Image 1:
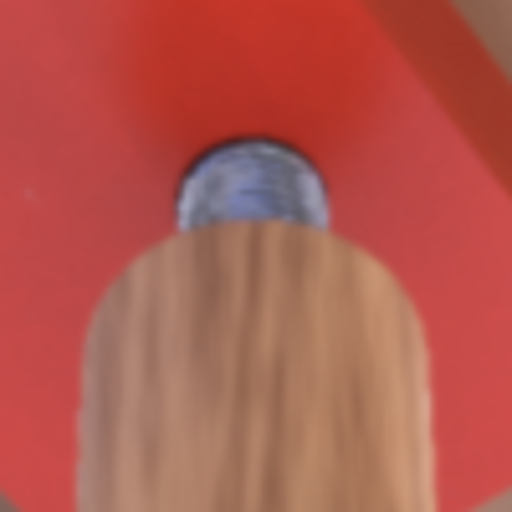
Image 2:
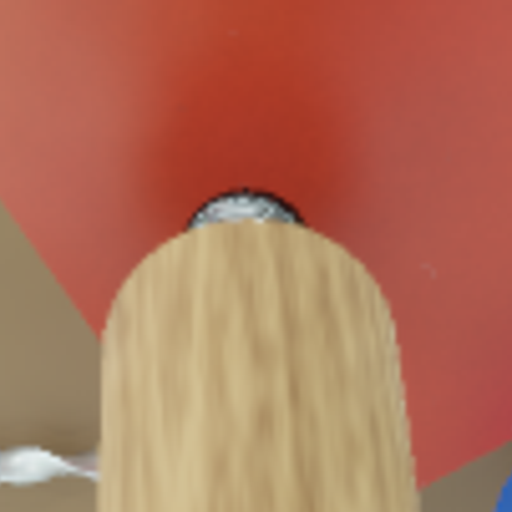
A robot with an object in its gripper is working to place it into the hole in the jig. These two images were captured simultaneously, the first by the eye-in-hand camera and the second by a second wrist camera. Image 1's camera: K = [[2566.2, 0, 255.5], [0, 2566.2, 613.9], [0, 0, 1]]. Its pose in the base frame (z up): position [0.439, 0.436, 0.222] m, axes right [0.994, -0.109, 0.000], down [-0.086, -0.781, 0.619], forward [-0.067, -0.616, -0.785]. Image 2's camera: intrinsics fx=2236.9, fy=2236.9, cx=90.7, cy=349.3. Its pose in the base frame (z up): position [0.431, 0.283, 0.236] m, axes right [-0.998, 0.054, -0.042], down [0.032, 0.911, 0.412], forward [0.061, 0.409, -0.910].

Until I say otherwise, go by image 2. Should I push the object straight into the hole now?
Yes. It's lined up and straight, so guide it straight in.
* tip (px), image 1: (255, 205)
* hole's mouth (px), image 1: (251, 204)
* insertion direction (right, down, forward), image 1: [0.00, -0.62, 0.79]
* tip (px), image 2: (243, 250)
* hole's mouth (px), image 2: (246, 250)
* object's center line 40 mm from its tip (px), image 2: (255, 481)
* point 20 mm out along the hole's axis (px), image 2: (252, 352)
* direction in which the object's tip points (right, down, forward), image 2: [0.04, -0.41, 0.91]
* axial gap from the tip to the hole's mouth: 0 mm
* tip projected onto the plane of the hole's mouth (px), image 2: (243, 249)
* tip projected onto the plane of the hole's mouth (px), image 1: (255, 204)
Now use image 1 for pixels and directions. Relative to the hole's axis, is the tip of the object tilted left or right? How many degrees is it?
0°
